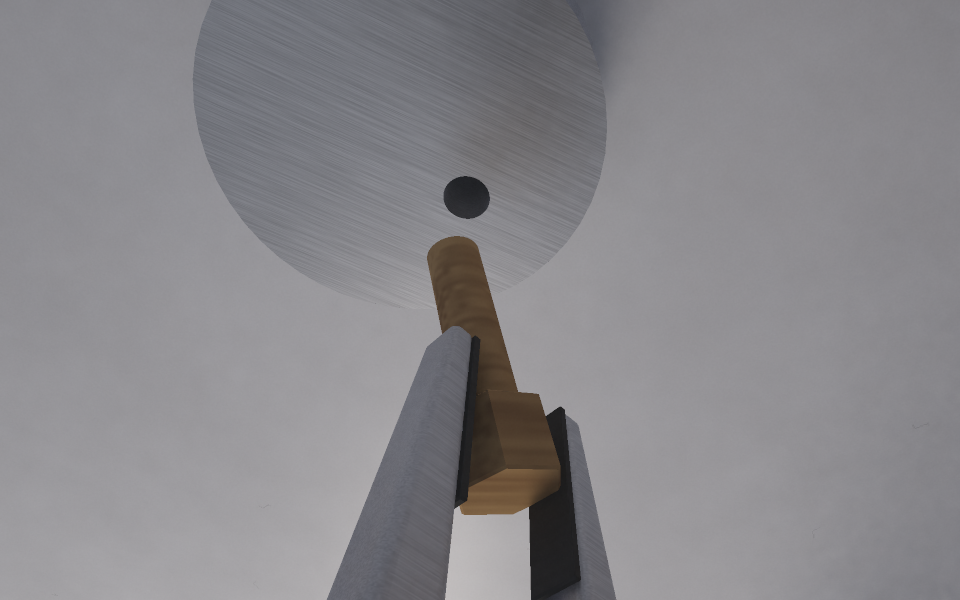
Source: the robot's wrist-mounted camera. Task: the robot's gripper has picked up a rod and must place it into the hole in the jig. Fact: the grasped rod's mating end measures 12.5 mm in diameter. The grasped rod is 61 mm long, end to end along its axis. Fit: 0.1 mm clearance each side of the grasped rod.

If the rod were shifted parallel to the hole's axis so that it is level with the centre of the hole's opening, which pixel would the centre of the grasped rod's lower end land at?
(464, 200)
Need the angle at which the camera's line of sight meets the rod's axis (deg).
46°
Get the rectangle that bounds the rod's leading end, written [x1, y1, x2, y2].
[431, 236, 473, 266]
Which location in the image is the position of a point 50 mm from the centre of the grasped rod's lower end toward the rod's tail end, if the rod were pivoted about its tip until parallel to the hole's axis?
(418, 398)
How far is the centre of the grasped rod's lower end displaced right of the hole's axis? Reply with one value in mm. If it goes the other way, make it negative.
-0.5
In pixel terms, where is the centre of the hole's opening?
(466, 197)
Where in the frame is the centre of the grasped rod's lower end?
(452, 252)
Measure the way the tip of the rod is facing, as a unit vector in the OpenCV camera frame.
[-0.20, -0.75, 0.63]
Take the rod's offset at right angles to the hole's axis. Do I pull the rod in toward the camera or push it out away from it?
Pull it in toward the camera, 0.8 mm.
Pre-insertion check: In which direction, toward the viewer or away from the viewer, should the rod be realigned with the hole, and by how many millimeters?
Toward the viewer, 0.8 mm
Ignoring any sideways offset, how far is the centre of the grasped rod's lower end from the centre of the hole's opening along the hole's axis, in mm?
27.7 mm
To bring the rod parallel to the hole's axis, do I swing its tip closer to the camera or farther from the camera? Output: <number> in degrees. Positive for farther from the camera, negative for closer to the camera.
11
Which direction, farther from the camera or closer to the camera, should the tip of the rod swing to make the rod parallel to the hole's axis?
farther
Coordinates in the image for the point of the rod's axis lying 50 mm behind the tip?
(496, 437)
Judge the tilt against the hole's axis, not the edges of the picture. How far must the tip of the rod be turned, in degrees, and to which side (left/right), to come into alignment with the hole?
19 degrees, right
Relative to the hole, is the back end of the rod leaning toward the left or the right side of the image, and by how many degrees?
Toward the right side, 19 degrees
